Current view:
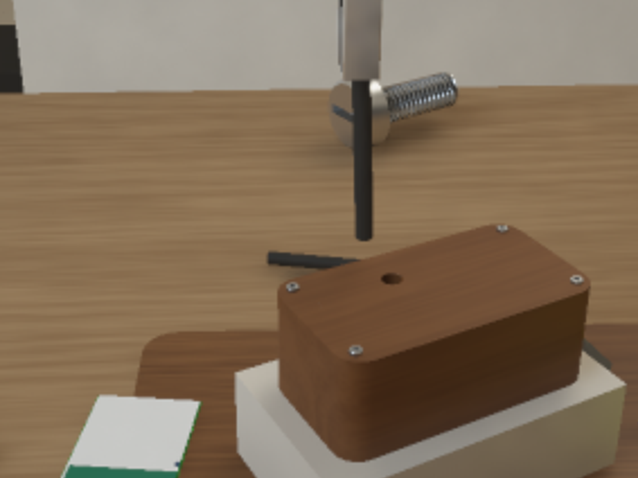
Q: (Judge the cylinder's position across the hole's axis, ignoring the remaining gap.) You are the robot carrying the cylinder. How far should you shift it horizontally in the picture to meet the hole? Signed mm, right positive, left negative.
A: +9 mm
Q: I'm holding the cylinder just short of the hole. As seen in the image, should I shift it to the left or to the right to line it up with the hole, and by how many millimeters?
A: To the right, 9 mm
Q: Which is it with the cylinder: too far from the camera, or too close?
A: Too far from the camera, 14 mm.
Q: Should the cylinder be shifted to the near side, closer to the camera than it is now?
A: Yes
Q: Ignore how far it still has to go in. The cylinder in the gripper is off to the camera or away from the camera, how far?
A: Away from the camera, 14 mm.
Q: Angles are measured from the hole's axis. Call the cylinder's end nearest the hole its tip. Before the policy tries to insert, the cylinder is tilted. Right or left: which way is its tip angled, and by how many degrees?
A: Right, 2 degrees
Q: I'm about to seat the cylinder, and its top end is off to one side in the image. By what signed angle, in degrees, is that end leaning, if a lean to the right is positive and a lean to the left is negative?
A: -2°
